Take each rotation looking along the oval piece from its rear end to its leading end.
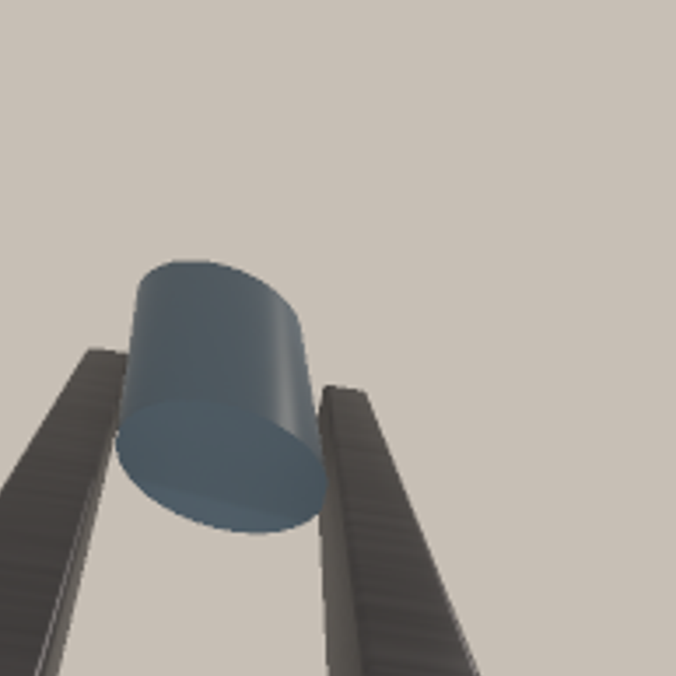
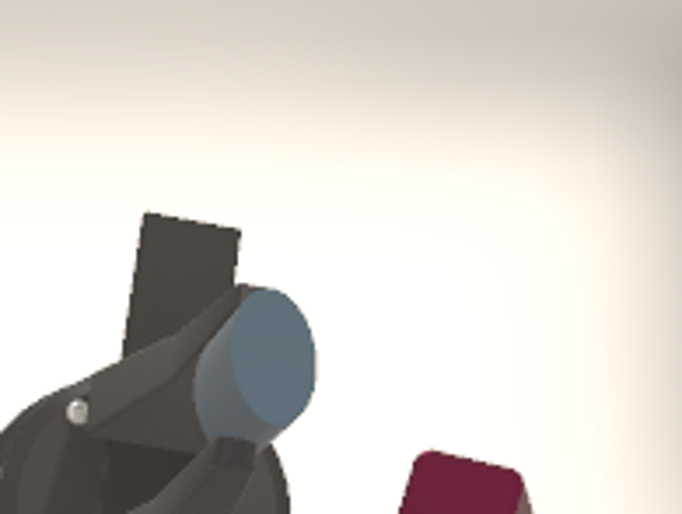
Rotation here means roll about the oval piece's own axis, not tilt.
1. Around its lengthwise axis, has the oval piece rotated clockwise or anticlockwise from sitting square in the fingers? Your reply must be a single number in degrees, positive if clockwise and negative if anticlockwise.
15
